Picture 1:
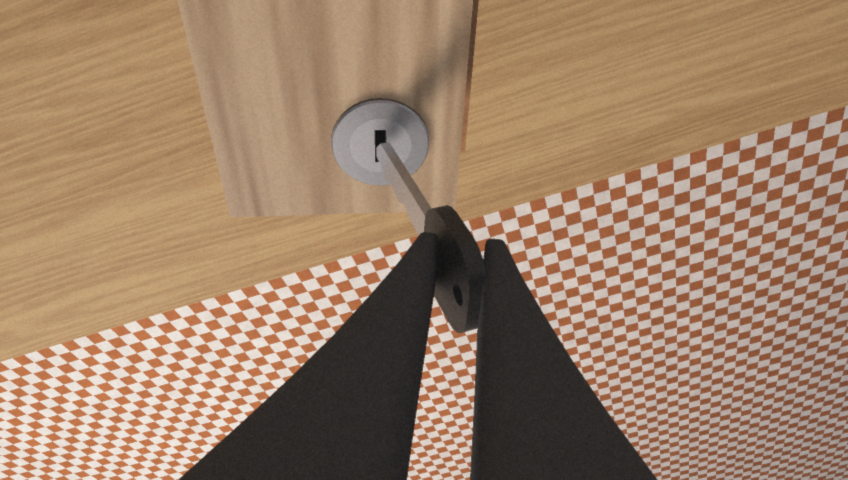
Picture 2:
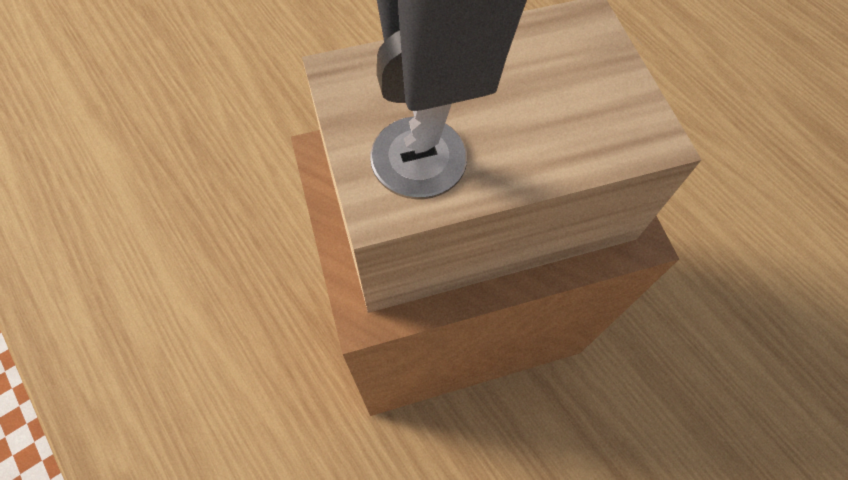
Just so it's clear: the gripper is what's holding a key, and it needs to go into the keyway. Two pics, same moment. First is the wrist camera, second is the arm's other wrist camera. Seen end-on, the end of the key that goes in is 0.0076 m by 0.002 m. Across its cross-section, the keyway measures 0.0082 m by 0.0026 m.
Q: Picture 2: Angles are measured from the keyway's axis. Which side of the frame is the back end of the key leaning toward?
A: Right
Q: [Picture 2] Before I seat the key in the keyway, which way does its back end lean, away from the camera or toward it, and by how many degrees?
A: Toward the camera, by 15.3 degrees.
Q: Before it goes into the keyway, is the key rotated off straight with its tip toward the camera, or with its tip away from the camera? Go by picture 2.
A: It's rotated with its tip away from the camera.
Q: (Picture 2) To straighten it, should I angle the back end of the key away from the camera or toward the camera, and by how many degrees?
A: Away from the camera, 15.3 degrees
